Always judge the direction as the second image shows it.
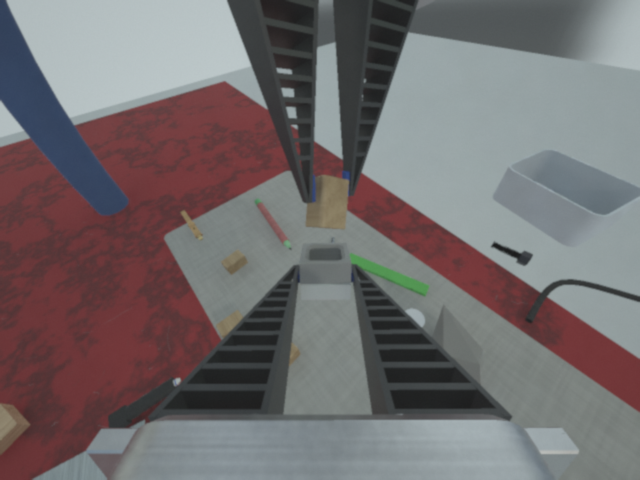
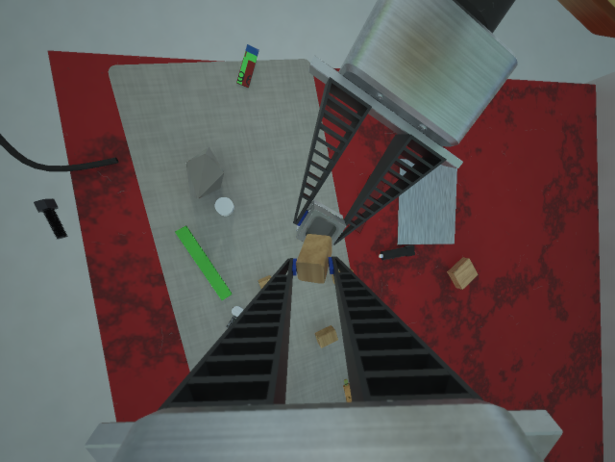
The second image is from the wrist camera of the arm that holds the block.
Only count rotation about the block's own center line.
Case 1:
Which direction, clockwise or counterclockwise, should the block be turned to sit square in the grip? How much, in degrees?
1.8° clockwise
